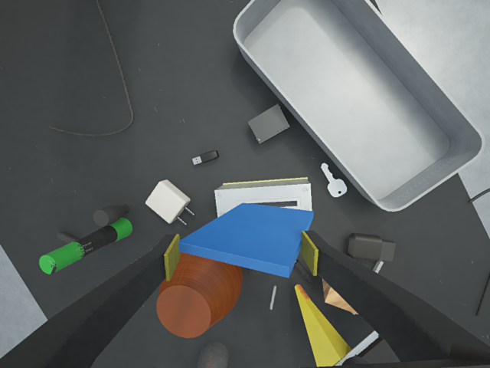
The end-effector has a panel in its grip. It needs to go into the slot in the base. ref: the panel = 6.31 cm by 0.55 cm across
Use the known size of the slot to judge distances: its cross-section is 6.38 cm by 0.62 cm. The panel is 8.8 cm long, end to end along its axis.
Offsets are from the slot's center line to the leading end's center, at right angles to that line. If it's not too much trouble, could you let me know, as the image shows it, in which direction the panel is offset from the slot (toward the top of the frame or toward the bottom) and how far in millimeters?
Toward the top of the frame, 10.2 mm

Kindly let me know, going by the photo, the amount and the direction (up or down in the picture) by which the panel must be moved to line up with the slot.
Down, 10.2 mm

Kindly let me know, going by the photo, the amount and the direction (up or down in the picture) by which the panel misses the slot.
Up, 10.2 mm

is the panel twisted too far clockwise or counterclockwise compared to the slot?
clockwise

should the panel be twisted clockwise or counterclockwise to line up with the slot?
counterclockwise

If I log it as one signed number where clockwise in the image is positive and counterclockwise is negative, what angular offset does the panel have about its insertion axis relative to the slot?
6°

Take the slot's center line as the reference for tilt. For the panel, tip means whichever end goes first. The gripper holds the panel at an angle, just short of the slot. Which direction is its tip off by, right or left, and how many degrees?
Right, 14 degrees

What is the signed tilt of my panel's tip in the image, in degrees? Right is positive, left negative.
14°

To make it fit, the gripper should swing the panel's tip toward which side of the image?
Left

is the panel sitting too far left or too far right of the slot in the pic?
too far right
